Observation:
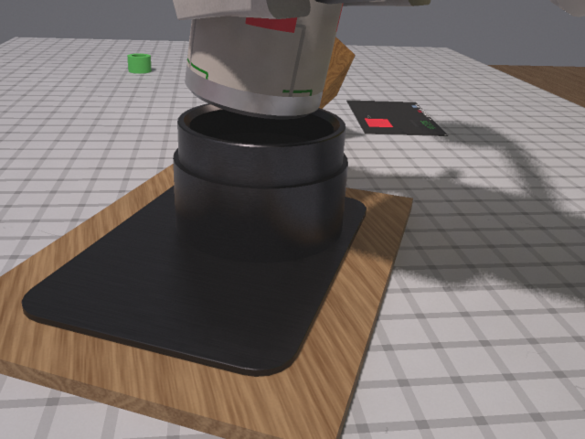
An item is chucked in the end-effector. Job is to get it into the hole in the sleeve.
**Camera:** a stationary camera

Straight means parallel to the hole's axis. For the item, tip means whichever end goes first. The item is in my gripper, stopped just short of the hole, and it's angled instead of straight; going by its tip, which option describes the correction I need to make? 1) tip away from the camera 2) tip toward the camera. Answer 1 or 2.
2
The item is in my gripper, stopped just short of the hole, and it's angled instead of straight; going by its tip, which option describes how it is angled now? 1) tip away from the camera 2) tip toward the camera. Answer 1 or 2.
1
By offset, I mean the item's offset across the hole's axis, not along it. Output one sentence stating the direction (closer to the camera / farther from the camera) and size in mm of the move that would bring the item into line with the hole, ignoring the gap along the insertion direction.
Move it 4 mm closer to the camera.
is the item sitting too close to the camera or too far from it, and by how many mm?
too far from the camera, 4 mm
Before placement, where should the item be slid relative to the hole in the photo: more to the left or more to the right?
It should be slid more to the right.
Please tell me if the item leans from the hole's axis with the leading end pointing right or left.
left
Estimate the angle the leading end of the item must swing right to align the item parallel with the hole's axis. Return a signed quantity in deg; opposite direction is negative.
8.6
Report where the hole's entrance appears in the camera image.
[262, 119]
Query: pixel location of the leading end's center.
[252, 96]
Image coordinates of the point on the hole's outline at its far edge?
[262, 102]
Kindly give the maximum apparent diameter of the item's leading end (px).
125
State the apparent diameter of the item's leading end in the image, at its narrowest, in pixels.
36
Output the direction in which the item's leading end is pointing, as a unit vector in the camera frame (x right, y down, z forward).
[-0.19, 0.87, 0.45]
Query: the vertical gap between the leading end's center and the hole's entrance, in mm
8
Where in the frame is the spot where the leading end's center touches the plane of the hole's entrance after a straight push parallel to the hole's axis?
[251, 116]
